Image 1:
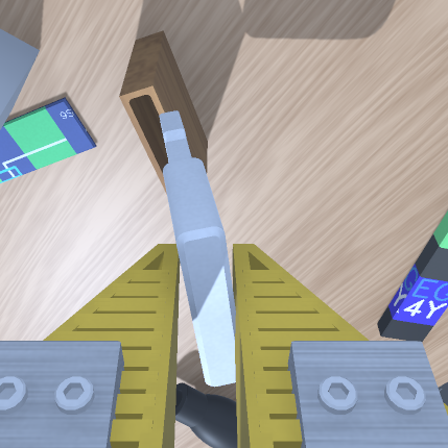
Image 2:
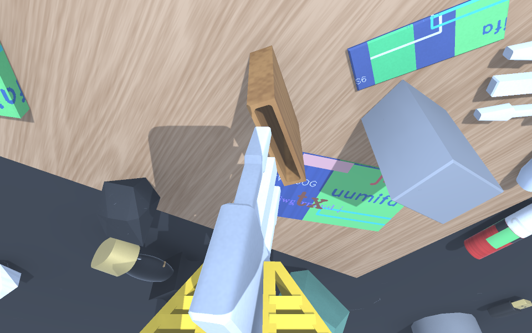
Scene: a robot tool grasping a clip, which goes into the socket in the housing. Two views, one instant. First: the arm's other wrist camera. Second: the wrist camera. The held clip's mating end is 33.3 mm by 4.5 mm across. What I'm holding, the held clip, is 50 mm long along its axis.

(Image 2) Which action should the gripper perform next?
Swing the clip's tail end 10 degrees to the right and 3 degrees toward the viewer, pivoting on its leading end. Turn it 12 degrees anticlockwise, as seen from its tail end. Move the clip 3.7 mm to the right. Then slide it straight in.
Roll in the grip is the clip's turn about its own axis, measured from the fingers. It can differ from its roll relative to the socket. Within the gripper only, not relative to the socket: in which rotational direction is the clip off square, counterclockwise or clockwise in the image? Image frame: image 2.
Counterclockwise
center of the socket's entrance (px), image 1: (165, 156)
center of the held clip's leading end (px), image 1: (179, 168)
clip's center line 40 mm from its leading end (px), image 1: (205, 281)
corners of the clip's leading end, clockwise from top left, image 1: (158, 113), (178, 110), (197, 216), (179, 220)
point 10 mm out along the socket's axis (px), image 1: (162, 179)
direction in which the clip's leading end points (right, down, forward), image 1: [-0.16, -0.57, 0.81]
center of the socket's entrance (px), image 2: (280, 148)
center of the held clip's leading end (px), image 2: (269, 163)
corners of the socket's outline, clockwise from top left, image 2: (253, 109), (271, 104), (301, 179), (287, 182)
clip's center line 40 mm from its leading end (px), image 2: (241, 296)
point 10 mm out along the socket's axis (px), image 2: (281, 171)
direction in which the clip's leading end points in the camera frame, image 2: [0.16, -0.76, 0.63]
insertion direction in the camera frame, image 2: [-0.01, -0.73, 0.69]
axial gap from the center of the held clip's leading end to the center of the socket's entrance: 6.1 mm
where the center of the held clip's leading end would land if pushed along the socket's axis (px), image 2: (268, 149)
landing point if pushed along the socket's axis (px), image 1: (180, 154)
